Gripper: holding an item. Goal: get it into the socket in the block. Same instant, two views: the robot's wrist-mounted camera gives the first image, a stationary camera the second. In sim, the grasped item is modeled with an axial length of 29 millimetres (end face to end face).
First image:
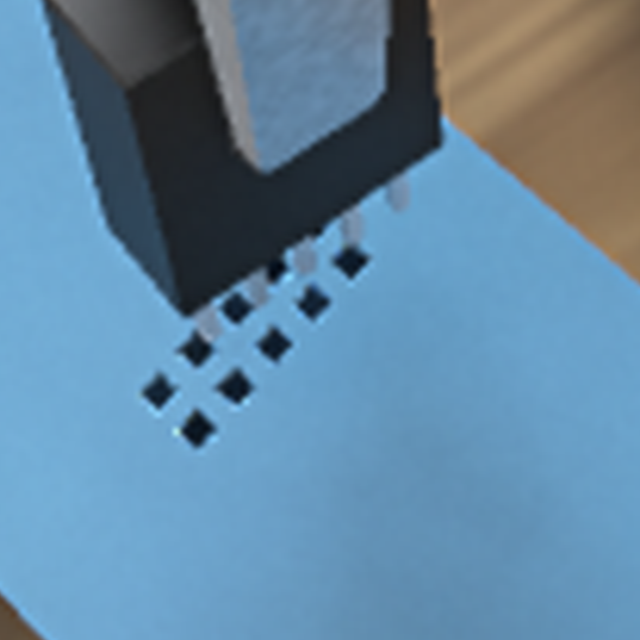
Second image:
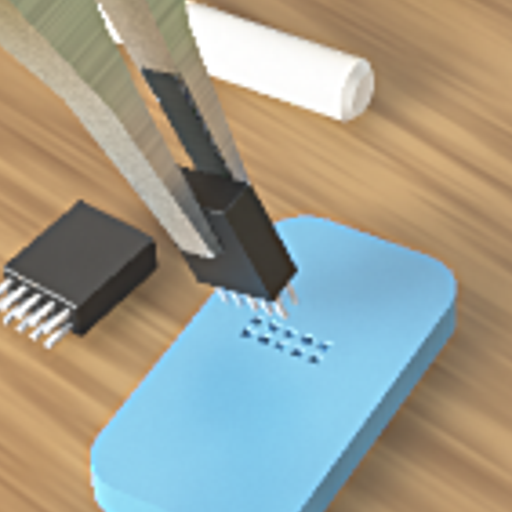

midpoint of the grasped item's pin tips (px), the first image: [288, 248]
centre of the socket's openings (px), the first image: [254, 327]
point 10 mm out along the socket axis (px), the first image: [214, 292]
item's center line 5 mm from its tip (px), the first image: [280, 202]
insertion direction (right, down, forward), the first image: [0.20, 0.35, 0.92]
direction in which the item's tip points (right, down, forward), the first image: [0.08, 0.63, 0.77]
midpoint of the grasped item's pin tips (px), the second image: [262, 302]
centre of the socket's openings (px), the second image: [285, 339]
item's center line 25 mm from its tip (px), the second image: [207, 205]
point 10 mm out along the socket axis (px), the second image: [283, 300]
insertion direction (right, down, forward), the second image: [0.05, 0.73, 0.68]
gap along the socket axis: 6.9 mm
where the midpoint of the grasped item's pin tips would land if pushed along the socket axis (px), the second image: [263, 328]
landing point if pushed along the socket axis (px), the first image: [313, 274]

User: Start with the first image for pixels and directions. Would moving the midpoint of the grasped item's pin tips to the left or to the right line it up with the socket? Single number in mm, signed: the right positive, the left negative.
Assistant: -3.7

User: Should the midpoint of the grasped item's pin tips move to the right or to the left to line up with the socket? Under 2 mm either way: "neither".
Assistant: left

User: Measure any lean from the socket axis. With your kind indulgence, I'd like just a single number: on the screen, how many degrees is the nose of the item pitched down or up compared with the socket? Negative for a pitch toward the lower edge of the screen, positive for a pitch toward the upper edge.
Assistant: -18°

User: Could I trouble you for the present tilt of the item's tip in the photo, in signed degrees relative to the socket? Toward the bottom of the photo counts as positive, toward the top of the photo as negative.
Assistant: +18°

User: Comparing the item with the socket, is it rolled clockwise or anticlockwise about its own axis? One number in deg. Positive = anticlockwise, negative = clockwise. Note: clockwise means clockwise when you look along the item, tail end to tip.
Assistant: -7

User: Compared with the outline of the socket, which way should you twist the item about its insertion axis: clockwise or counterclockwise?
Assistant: Twist it counterclockwise.

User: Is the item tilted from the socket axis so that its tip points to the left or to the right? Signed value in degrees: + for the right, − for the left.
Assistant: -6

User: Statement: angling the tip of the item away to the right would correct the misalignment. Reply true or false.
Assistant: true

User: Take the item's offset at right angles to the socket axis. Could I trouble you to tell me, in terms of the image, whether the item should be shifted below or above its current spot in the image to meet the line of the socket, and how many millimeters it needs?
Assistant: Below, 3.2 mm

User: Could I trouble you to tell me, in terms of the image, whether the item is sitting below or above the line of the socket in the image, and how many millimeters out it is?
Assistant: Above, 3.2 mm

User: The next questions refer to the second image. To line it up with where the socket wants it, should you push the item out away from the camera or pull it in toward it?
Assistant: Pull in

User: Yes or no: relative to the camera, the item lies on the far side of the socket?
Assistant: Yes
